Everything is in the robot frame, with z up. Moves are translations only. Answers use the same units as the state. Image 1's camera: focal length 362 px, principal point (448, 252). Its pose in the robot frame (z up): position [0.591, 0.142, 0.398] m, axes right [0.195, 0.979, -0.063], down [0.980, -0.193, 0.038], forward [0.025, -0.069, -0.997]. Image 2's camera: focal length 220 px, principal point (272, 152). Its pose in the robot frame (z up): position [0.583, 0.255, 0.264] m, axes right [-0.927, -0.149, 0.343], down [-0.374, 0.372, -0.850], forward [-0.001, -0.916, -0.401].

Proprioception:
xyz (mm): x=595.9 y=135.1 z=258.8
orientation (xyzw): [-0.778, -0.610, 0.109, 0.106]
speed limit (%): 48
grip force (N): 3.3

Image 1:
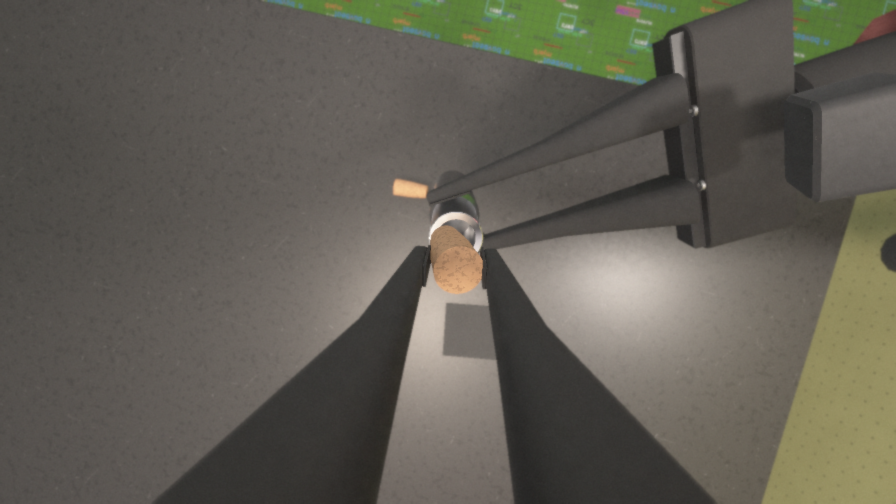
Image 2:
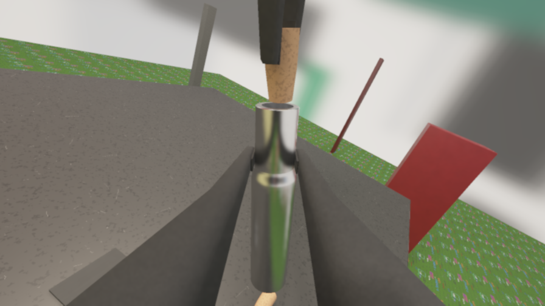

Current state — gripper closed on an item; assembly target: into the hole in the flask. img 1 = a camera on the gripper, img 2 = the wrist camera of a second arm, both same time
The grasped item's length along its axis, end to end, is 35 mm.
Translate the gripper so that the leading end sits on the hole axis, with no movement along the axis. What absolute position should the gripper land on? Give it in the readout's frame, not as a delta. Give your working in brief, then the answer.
Now at x=595.9 y=135.1 z=258.8
Move by x=0.9 y=4.5 z=-0.3
x: 595.9 + 0.9 = 596.8
y: 135.1 + 4.5 = 139.6
z: 258.8 - 0.3 = 258.5
So: x=596.8 y=139.6 z=258.5

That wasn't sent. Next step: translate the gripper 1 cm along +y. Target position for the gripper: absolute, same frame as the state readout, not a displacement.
x=595.9 y=145.1 z=258.8
